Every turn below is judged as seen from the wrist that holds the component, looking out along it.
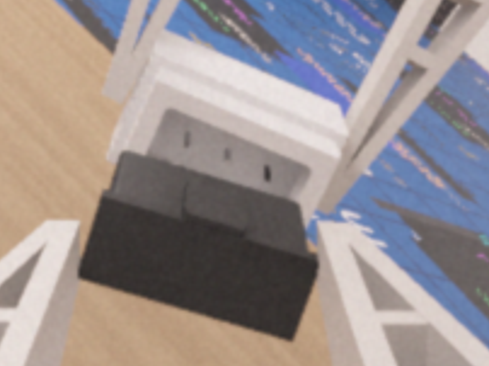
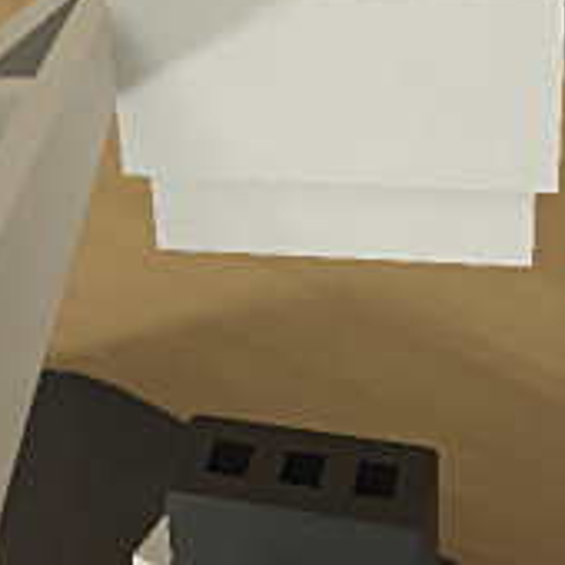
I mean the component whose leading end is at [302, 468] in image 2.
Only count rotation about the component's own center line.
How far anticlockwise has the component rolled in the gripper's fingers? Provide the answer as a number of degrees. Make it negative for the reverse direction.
-17
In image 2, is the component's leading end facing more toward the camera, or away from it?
toward
